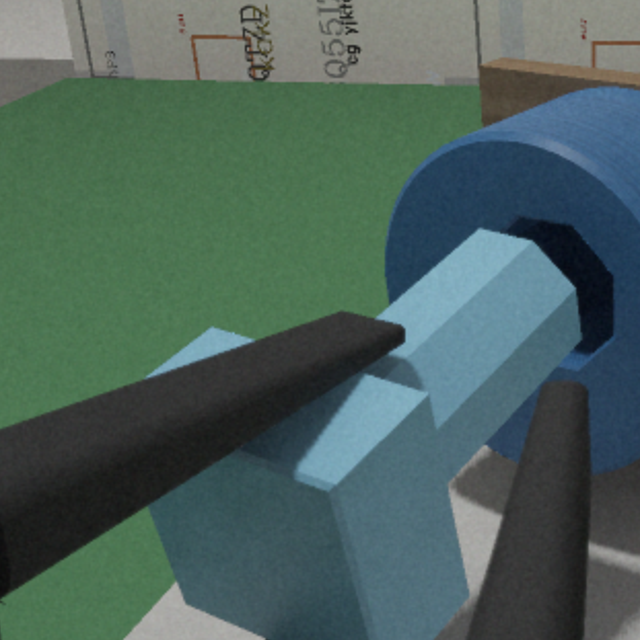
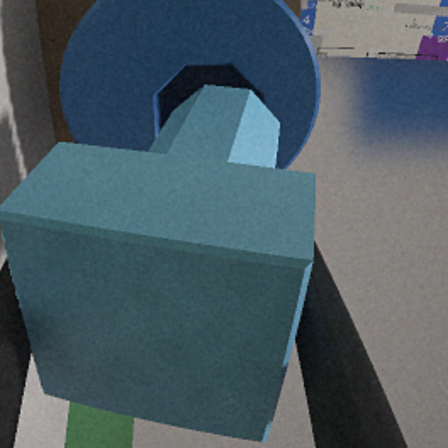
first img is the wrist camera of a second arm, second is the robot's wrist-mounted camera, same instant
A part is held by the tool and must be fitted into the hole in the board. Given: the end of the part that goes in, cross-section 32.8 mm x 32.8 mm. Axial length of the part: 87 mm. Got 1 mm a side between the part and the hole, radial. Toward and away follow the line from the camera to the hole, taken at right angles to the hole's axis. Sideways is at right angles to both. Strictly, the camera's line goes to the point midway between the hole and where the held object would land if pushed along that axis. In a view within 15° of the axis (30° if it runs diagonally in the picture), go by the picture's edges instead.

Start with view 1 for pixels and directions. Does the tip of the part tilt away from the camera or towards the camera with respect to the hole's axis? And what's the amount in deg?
Towards, 7°
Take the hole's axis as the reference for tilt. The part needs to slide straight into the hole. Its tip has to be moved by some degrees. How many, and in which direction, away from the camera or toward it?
7 degrees, away from the camera.
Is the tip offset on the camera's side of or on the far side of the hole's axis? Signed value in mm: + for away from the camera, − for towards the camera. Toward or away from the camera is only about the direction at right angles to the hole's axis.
-3.6
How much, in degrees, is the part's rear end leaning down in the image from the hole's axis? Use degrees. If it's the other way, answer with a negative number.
10
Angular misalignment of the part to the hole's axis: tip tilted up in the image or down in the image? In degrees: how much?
Up, 10°
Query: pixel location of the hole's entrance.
[547, 293]
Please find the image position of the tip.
[518, 294]
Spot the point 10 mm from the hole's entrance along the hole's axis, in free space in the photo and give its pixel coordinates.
[522, 308]
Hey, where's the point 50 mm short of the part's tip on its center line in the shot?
[379, 428]
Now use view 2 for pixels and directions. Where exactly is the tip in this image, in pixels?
[225, 135]
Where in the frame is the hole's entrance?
[209, 115]
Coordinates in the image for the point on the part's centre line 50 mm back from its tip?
[191, 228]
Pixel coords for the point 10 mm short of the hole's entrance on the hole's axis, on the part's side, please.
[210, 128]
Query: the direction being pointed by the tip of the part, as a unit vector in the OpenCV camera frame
[0.25, -0.51, 0.82]
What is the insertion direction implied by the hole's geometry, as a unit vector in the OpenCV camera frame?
[0.06, -0.52, 0.85]
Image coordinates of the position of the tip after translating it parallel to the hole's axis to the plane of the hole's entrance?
[223, 118]
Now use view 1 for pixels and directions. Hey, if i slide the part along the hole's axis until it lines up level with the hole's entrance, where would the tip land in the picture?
[549, 275]
